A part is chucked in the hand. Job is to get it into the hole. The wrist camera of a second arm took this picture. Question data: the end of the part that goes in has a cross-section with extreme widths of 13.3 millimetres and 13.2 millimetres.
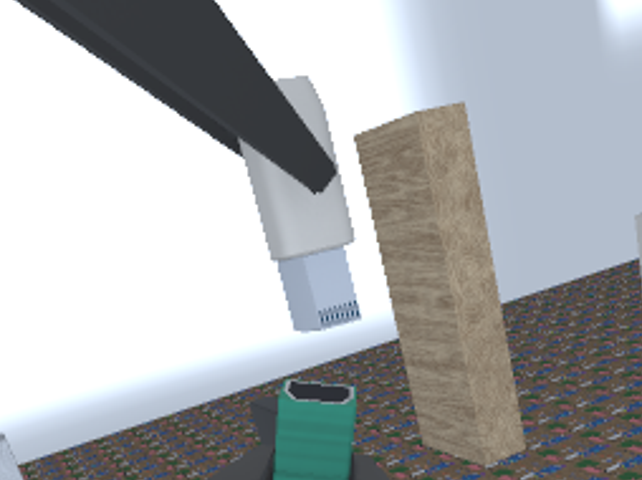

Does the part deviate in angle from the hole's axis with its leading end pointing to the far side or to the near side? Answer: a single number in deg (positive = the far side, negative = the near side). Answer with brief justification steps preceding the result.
If it were straight, the part would be seen about 79° from end-on
It's seen about 85° from end-on
Its tail end leans 85 - 79 = 6° to the far side, so its leading end points to the near side
=> -6
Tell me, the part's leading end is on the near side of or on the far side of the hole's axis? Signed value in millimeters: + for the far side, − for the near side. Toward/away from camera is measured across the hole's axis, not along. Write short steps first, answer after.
Leading end at (331, 324), hole at (319, 392)
Gap along the axis ≈ 14.9 mm
Pushed straight in, it lands at (325, 391)
Its miss has a component of 2.1 px to the far side
Scale that way ≈ 1.21 px/mm
Offset = 2.1 / 1.21 = 1.7 mm
=> +1.7
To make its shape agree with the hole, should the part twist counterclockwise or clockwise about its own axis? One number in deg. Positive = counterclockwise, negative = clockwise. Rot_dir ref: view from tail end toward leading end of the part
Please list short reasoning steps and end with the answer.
Across its leading end, its midline runs from (303, 332) to (359, 316)
Matched to the hole, that would run from (302, 331) to (361, 317)
So it's rolled about 22° counterclockwise
=> -22
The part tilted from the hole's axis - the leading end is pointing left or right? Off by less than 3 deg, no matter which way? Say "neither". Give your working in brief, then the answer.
Leading end at (331, 324)
20 mm back along its center line: (307, 229)
If it were straight, that would be at (340, 228)
The difference has a component of 32.5 px left
At about 4.86 px/mm, that's 32.5 / 4.86 = 6.7 mm
Its tail end leans asin(6.7 / 20) = 20° that way, so its leading end points right
=> Right
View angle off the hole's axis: 74 deg
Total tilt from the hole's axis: 20 deg
